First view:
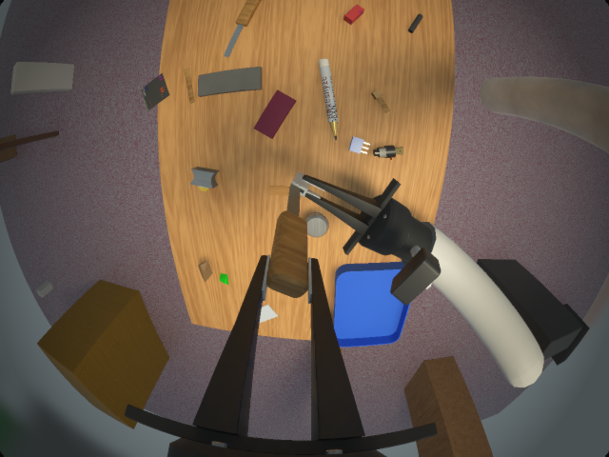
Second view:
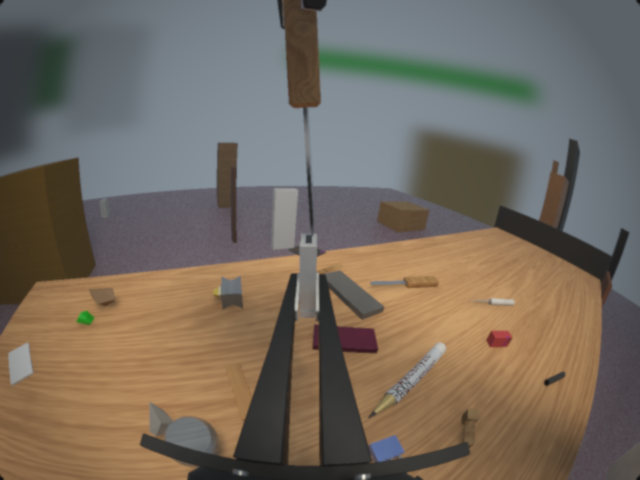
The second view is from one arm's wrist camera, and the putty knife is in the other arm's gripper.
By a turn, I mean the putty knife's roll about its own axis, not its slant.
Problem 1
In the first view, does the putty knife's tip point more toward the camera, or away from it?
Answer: away

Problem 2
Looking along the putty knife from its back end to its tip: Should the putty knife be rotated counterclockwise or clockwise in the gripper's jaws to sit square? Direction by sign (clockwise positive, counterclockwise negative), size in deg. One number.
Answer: -27

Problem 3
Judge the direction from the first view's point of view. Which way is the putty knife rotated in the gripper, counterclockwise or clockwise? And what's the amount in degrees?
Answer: clockwise, 27°
